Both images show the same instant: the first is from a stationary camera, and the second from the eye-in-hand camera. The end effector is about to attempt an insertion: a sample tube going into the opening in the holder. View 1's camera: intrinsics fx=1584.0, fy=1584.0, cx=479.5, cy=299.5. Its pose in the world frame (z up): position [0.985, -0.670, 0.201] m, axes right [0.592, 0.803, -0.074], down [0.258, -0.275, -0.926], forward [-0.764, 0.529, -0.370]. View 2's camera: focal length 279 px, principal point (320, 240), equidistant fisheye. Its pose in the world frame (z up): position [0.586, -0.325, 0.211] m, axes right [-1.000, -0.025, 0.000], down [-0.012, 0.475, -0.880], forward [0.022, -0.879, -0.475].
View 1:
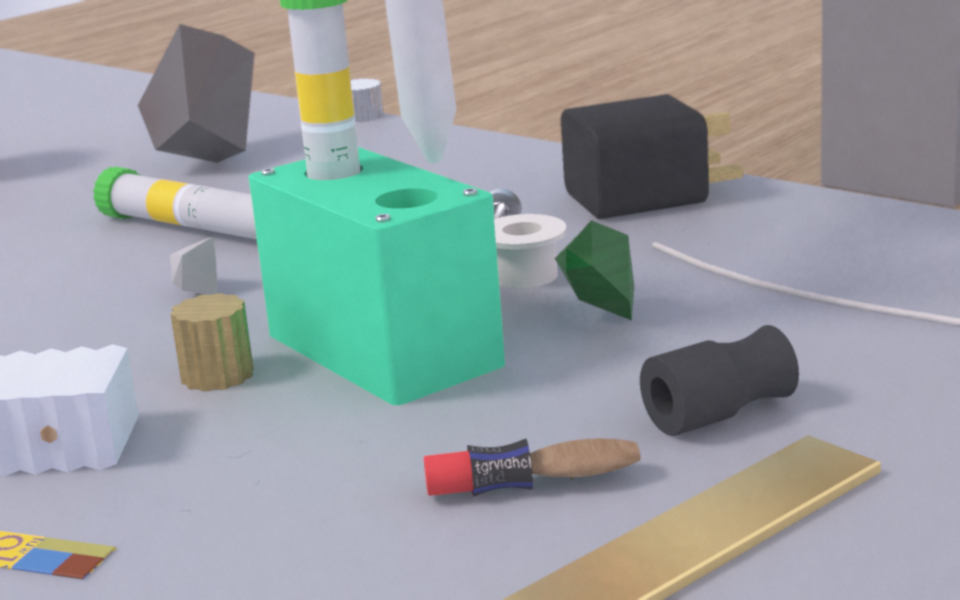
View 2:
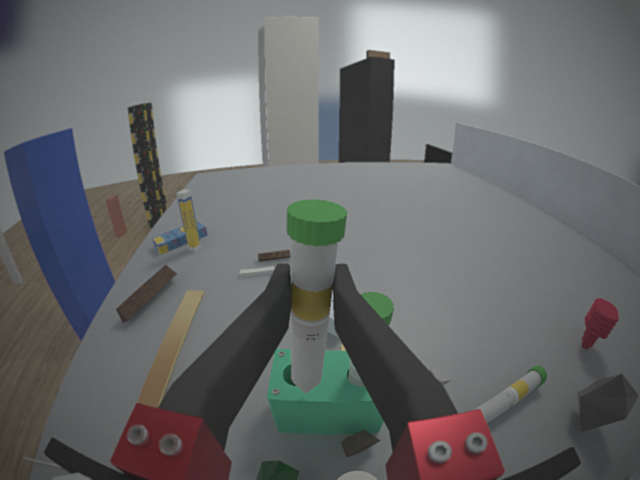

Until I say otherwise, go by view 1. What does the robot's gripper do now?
Tilt the sample tube's top 2.4 degrees to the right and 3.0 degrees nearer to the camera, pivoting on its tip. Shift the sample tube 9.6 mm to the left and 14.3 mm nearer to the camera. Then guide it straight in.

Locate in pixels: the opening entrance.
(406, 198)

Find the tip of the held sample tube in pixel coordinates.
(435, 161)

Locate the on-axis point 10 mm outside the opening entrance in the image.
(403, 166)

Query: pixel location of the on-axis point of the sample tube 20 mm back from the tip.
(426, 97)

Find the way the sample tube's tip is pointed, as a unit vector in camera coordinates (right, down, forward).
[0.12, 0.94, 0.32]

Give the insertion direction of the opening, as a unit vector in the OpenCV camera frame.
[0.07, 0.93, 0.37]

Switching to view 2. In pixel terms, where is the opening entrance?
(297, 374)

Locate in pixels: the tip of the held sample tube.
(305, 389)

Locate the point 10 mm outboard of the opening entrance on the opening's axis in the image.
(296, 365)

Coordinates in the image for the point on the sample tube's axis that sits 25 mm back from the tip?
(307, 366)

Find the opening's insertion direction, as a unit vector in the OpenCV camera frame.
[0.00, 0.88, 0.48]

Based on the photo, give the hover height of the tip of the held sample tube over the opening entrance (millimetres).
6.4 mm

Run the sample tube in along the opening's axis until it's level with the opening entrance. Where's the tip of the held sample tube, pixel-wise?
(306, 394)

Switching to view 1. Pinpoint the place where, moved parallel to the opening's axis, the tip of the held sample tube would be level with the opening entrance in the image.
(436, 181)

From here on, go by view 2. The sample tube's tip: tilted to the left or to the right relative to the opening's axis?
left

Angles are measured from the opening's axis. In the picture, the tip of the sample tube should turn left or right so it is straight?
right
